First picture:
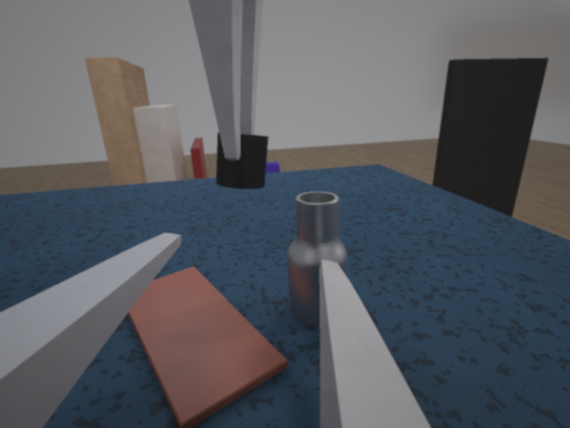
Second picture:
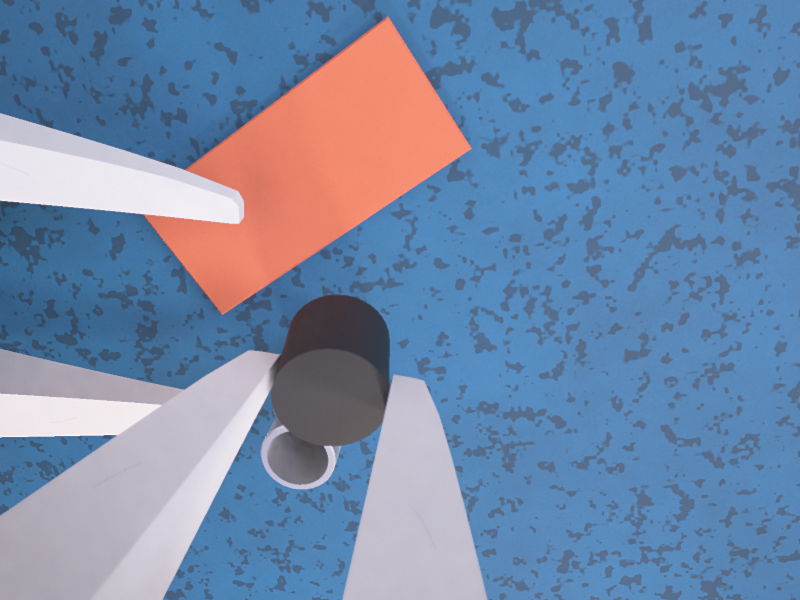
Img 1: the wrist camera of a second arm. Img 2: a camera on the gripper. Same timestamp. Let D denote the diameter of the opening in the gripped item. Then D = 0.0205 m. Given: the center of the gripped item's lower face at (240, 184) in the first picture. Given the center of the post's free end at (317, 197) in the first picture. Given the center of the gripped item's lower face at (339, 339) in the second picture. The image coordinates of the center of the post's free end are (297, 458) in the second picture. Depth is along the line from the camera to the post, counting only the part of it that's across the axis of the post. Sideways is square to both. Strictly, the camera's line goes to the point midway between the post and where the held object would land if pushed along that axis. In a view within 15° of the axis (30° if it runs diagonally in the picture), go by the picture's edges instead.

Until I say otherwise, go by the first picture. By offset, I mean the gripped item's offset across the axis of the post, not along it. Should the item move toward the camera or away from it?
toward
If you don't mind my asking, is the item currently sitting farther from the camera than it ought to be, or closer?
farther
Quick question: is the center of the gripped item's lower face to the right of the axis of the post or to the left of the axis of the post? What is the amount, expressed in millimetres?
36.0 mm left
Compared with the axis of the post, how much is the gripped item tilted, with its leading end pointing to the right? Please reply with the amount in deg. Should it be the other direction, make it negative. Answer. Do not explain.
-7
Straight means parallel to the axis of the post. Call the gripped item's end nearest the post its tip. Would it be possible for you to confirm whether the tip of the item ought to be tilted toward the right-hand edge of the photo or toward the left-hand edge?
It ought to be tilted toward the right-hand edge.
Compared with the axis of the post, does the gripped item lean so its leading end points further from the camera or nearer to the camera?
Nearer
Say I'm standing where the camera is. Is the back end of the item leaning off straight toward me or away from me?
Away
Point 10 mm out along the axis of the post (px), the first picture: (317, 176)
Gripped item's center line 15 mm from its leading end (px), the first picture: (242, 153)
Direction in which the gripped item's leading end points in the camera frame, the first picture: [-0.09, 0.96, 0.25]
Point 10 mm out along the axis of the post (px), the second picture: (287, 481)
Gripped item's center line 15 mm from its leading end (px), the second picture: (334, 374)
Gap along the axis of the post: 4.2 mm
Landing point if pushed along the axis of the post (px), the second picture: (342, 332)
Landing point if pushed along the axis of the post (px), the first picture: (241, 192)
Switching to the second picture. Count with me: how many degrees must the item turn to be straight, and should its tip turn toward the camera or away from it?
5 degrees, away from the camera.
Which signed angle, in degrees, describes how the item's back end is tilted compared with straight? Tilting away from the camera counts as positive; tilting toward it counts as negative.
+5°
